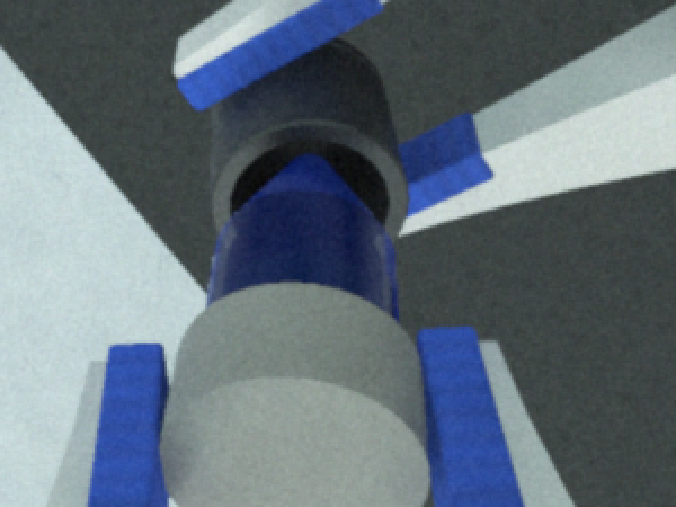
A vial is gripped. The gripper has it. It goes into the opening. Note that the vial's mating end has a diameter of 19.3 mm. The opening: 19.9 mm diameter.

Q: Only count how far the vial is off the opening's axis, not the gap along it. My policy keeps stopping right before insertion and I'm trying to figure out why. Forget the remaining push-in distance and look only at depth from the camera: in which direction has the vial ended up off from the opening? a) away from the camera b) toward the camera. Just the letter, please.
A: b
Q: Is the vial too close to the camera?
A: Yes.
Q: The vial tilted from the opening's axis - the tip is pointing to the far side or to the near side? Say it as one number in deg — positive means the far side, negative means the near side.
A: -1
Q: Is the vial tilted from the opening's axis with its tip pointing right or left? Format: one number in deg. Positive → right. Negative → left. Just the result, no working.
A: +6
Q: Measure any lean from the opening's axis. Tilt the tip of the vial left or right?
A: Left
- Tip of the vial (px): (309, 170)
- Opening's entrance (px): (309, 207)
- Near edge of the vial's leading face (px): (307, 154)
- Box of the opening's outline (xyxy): [229, 139, 389, 269]
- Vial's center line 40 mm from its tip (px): (294, 423)
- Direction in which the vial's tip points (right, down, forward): [0.14, -0.56, 0.82]
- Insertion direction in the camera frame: [0.05, -0.54, 0.84]
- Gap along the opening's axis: 1 mm
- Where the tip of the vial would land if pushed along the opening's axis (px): (308, 164)
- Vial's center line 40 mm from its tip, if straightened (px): (337, 417)
